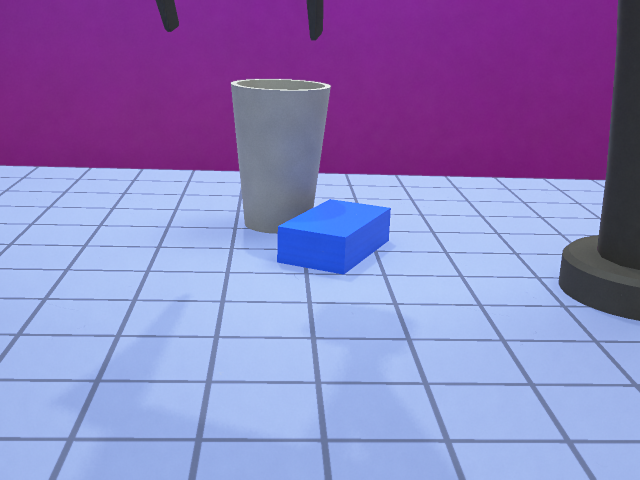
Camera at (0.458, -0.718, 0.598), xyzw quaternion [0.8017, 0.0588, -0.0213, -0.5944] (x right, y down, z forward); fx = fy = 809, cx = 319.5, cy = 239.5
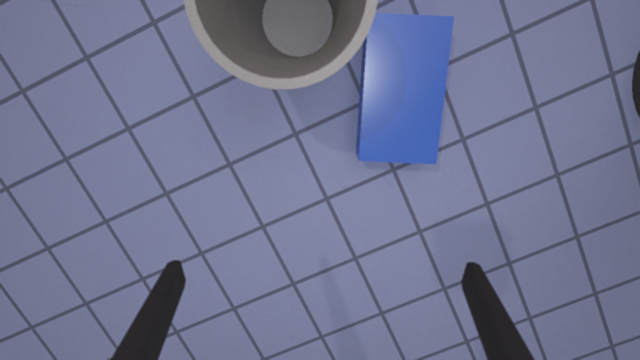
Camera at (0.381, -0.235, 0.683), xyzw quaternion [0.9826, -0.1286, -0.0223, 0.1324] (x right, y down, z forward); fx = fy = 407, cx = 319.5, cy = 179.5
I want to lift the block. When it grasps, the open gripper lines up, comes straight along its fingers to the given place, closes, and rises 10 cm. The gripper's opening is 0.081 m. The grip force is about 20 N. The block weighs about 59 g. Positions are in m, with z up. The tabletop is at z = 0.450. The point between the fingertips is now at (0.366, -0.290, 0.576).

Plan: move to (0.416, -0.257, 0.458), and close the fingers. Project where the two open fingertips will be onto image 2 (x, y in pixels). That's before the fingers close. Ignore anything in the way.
(322, 89) and (473, 90)

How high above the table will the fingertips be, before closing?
0.008 m

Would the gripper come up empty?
No.

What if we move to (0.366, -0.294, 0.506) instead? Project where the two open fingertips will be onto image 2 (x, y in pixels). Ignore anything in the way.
(236, 204) and (414, 204)

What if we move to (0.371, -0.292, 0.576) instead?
(202, 272) and (482, 274)
